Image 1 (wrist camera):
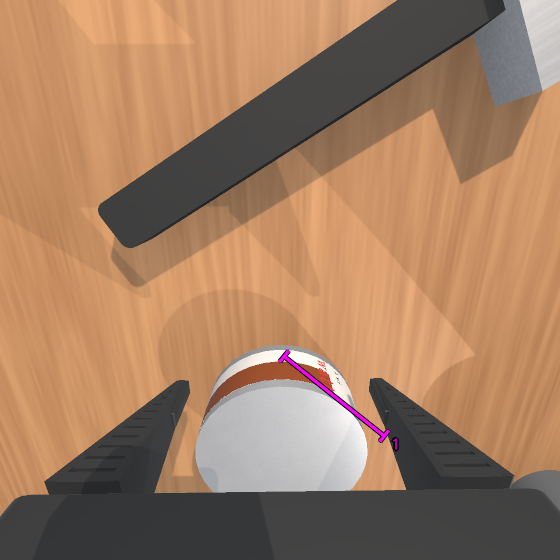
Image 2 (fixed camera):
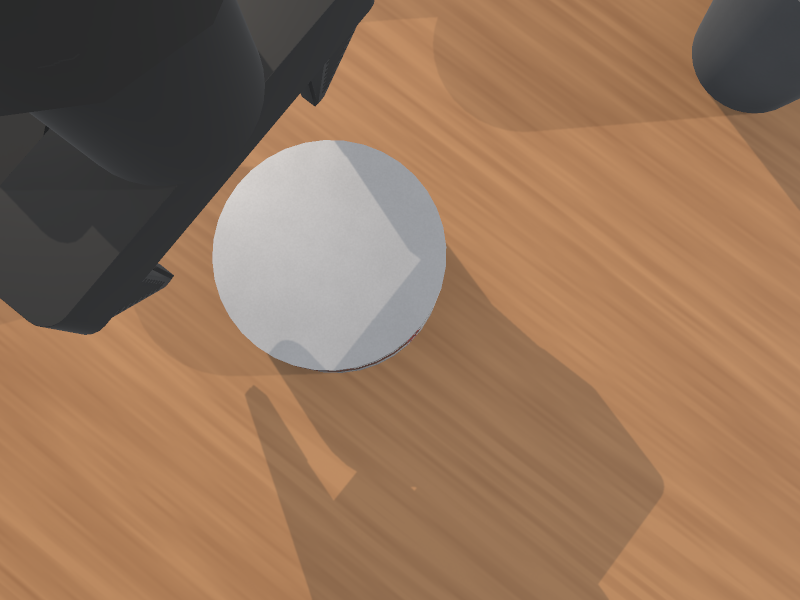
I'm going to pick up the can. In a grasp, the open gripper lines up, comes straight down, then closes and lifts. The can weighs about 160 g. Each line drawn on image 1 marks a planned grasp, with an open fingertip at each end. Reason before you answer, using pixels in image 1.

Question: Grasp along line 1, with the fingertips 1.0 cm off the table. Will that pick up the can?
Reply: Open fingertips: (284, 356) and (384, 435)
Way in: a finger hits the can at (282, 385).
Answer: No
